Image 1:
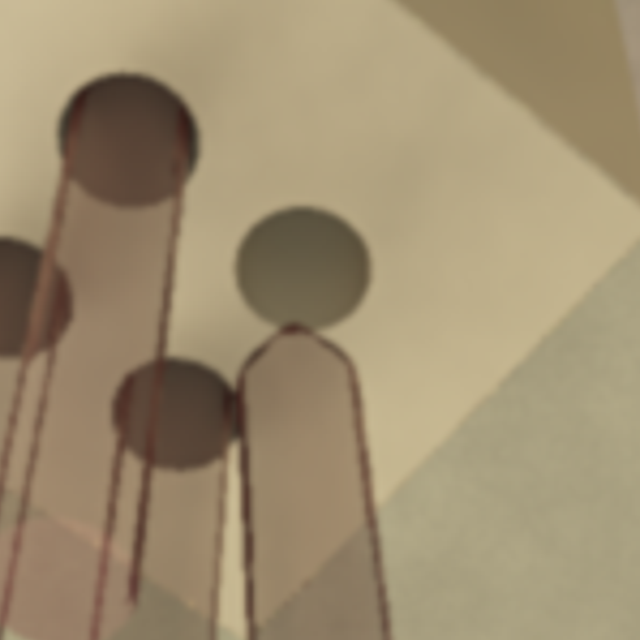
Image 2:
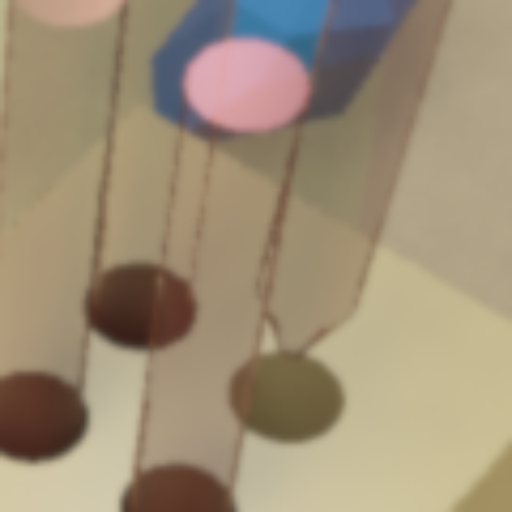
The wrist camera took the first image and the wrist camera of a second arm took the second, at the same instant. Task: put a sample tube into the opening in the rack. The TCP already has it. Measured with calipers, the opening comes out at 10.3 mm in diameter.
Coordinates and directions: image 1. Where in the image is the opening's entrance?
[303, 270]

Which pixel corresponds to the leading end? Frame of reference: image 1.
[293, 336]

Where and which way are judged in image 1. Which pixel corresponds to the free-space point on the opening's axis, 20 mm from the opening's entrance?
[298, 413]

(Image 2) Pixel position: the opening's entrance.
[286, 396]

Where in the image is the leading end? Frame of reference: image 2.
[291, 348]

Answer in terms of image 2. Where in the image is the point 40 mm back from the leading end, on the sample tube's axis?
[387, 13]

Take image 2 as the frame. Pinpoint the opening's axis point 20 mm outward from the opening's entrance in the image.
[315, 253]

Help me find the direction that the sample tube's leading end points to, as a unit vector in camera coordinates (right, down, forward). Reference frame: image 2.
[-0.01, 0.57, 0.82]

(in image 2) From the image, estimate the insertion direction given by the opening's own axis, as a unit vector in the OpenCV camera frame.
[0.05, 0.54, 0.84]

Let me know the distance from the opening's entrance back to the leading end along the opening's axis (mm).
8.1 mm

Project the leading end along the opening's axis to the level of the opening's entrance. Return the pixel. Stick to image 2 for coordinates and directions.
[280, 404]

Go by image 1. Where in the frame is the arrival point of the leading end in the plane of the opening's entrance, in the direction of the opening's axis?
[295, 281]

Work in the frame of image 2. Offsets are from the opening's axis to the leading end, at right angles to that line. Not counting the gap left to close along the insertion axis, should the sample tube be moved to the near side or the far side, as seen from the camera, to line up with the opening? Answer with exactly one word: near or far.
far

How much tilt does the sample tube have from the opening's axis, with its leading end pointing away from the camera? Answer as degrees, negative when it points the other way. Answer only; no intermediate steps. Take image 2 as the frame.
-2

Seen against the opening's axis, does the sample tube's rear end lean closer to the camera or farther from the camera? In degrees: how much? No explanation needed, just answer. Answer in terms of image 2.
Farther, 2°

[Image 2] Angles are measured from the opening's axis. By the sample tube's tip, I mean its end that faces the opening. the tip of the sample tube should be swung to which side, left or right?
right
